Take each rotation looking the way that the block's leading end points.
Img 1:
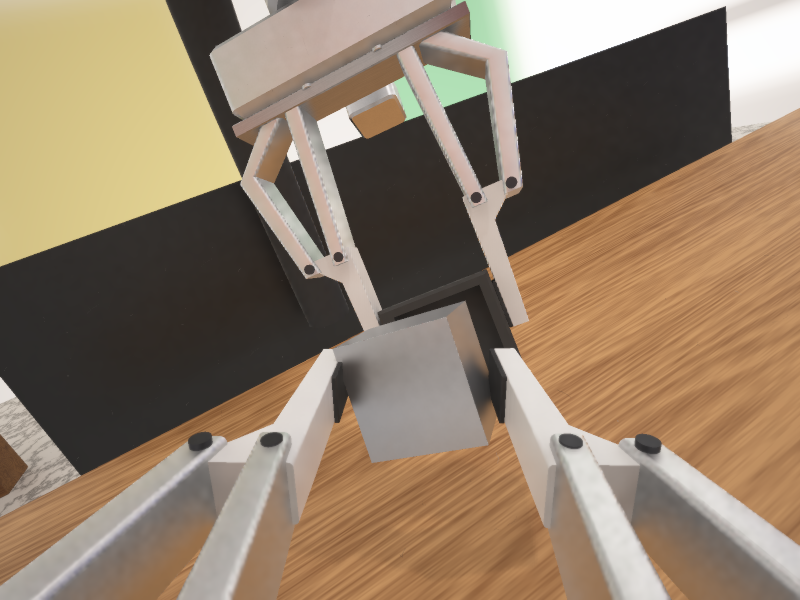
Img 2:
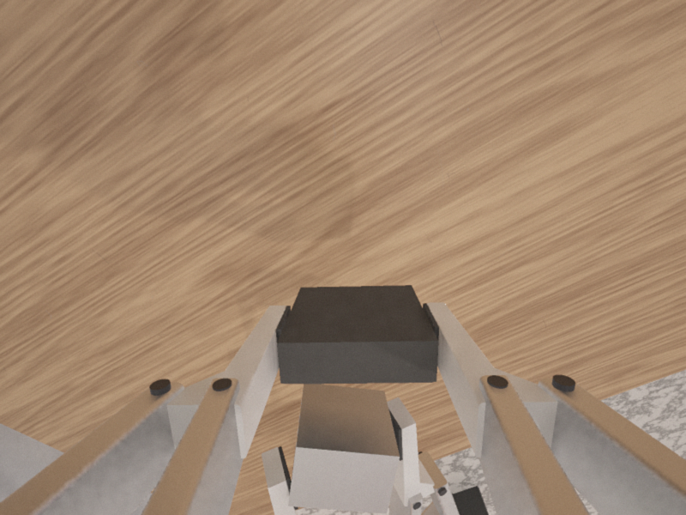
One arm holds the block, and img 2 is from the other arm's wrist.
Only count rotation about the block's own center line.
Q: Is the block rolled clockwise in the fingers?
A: No

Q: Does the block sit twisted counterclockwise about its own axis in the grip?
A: Yes
